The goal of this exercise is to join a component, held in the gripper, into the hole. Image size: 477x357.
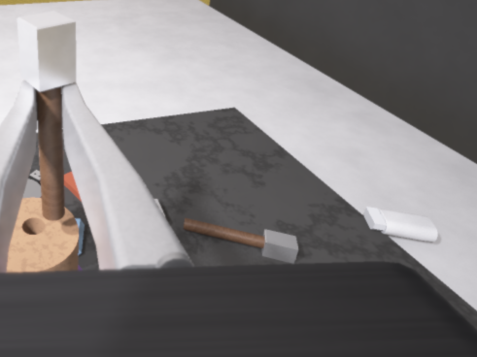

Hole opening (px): (33, 226)
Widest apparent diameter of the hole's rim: 23 px
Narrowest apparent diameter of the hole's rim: 17 px
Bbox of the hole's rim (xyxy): [21, 217, 45, 234]
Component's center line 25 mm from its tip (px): (51, 160)
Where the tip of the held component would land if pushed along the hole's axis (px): (53, 234)
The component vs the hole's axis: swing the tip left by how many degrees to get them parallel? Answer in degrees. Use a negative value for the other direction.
+1.0
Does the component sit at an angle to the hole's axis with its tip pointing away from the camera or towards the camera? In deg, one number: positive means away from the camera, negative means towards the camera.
-1.3
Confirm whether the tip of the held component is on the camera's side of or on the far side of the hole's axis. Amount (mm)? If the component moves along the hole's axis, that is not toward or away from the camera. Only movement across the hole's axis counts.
5.2 mm to the camera's side
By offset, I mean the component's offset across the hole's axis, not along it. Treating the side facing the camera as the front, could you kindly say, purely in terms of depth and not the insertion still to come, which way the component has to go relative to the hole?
Toward the back
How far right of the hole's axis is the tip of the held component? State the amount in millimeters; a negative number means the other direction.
+8.3
